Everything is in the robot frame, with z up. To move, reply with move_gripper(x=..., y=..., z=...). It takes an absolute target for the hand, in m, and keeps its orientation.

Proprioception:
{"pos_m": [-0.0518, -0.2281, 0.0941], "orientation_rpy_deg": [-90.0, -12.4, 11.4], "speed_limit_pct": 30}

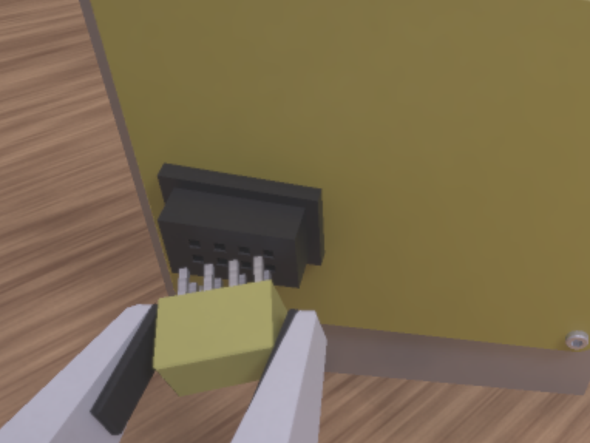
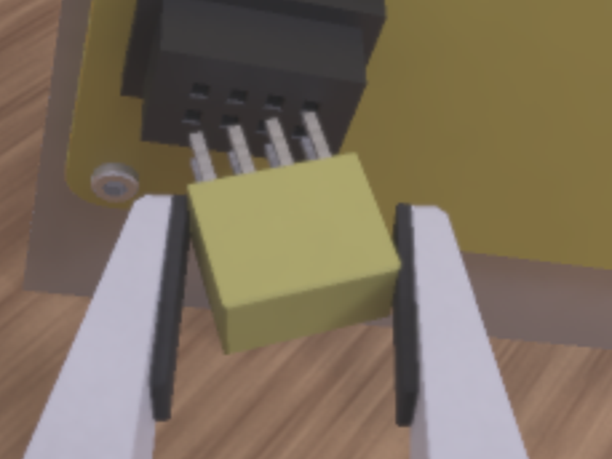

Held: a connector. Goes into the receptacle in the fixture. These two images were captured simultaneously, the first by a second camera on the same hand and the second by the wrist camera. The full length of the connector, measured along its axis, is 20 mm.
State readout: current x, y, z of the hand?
[-0.0518, -0.2281, 0.0941]

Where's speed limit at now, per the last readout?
30%
